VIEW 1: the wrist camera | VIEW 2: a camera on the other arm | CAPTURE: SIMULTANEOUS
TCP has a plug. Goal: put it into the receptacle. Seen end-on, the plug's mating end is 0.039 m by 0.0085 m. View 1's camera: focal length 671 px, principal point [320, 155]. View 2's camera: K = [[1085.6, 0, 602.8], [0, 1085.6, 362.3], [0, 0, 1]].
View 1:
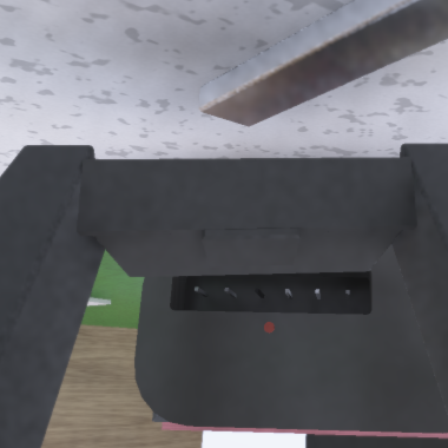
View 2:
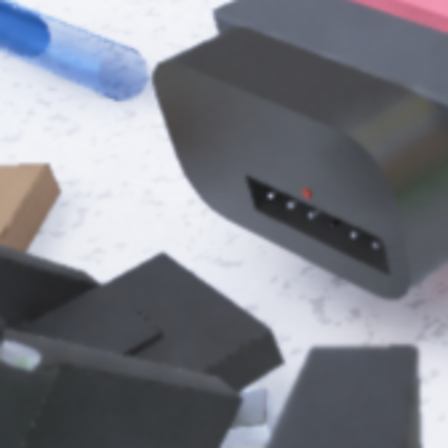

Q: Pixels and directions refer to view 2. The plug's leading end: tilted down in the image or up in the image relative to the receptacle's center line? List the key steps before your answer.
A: Leading end at [222, 304]
10 mm back along its center line: [174, 332]
If it were straight, that would be at [177, 333]
The difference has a component of 2.4 px up in the image
At about 5.74 px/mm, that's 2.4 / 5.74 = 0.4 mm
Its tail end leans asin(0.4 / 10) = 2° that way, so its leading end points down in the image
Answer: Down
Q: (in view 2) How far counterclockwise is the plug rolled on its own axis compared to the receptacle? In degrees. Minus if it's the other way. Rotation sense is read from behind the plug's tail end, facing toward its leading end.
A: 4
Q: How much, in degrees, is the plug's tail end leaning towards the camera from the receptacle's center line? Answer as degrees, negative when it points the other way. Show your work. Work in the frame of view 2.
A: If it were straight, the plug would be seen about 68° from end-on
It's seen about 75° from end-on
Its tail end leans 75 - 68 = 7° away from the camera, so its leading end points towards the camera
Answer: -7
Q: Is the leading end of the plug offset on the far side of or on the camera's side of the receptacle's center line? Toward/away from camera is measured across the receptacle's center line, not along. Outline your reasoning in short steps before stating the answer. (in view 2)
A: Leading end at [222, 304], receptacle at [315, 223]
Gap along the axis ≈ 24.6 mm
Pushed straight in, it lands at [321, 239]
Its miss has a component of 3.8 px away from the camera
Scale that way ≈ 2.44 px/mm
Offset = 3.8 / 2.44 = 1.6 mm
Answer: Far side
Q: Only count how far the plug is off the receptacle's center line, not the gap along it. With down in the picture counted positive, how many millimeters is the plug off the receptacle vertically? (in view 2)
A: 3.1 mm
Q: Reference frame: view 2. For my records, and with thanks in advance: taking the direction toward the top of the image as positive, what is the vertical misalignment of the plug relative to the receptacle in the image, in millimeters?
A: -3.1 mm
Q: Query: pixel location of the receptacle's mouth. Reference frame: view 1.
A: [271, 289]
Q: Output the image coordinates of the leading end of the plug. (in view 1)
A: [251, 248]
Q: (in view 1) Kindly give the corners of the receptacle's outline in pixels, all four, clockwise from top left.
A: [173, 265], [371, 268], [371, 314], [169, 310]
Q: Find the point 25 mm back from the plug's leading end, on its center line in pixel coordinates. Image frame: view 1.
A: [251, 202]
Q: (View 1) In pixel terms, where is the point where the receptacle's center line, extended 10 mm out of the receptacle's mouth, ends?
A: [265, 282]
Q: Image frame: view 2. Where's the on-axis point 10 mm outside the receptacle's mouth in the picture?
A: [276, 249]
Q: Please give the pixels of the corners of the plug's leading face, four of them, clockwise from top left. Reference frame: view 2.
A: [162, 248], [272, 327], [287, 364], [178, 283]
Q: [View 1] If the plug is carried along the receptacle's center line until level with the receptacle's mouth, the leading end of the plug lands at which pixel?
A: [268, 272]
